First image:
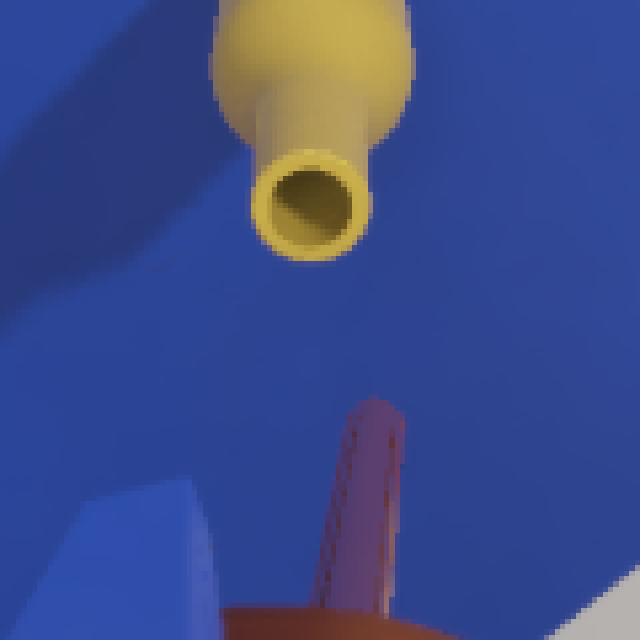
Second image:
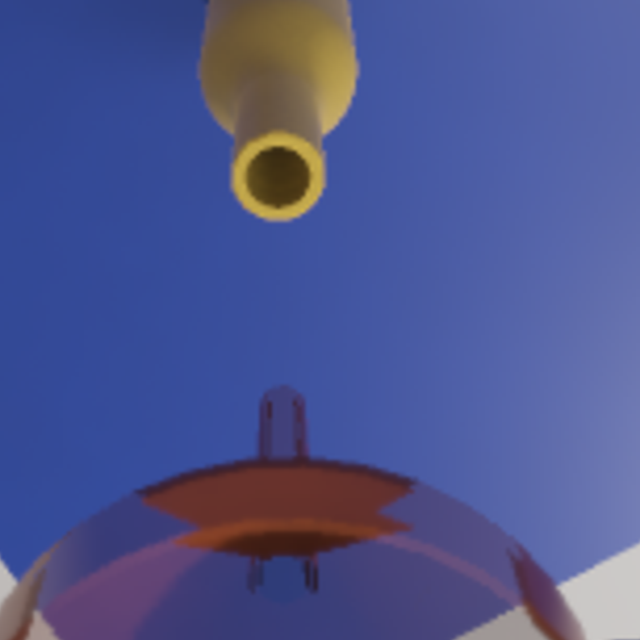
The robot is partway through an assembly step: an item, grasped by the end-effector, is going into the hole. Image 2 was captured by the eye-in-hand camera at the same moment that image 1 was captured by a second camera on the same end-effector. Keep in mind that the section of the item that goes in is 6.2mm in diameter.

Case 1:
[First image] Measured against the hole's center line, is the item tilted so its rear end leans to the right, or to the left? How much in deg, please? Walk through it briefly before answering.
Tip at x=375, y=424
30 mm back along its center line: x=348, y=613
If it were straight, that would be at x=384, y=607
The difference has a component of 35.6 px to the left
At about 13.89 px/mm, that's 35.6 / 13.89 = 2.6 mm
Its rear end leans asin(2.6 / 30) = 5° that way, so its tip points to the right
=> 5 deg left

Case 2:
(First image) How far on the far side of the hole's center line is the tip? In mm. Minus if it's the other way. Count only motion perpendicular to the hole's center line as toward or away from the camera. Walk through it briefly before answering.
The first image: tip at x=375, y=424, hole at x=310, y=208
The second image: tip at x=282, y=406, hole at x=278, y=177
Let g be the gap along the axis, d the offset away from the first image's camera, and s the offset to the right in the first image
s ≈ 5.7 mm
In the first image it looks 18.1 mm out along the axis: 0.35 g + 0.94 d - 0.03 s = 18.1
In the second image it looks 24.9 mm out along the axis: 0.34 g - 0.17 d + 0.92 s = 24.9
Solving: g = 56.9 mm, d = -1.8 mm
=> -1.8
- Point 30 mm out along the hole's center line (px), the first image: x=308, y=319
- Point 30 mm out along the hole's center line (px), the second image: x=277, y=261
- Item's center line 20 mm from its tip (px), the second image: x=283, y=483
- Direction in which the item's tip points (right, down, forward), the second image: [-0.06, -0.20, 0.98]
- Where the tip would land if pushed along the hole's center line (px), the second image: x=282, y=218
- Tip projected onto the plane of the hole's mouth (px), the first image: x=363, y=192

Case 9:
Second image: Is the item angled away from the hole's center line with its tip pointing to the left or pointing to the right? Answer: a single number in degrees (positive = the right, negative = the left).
0

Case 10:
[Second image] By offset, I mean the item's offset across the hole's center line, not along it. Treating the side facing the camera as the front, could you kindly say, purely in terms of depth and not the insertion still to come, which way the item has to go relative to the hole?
Toward the front

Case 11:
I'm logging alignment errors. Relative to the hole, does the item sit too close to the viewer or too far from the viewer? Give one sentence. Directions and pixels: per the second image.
It sits too far from the viewer.
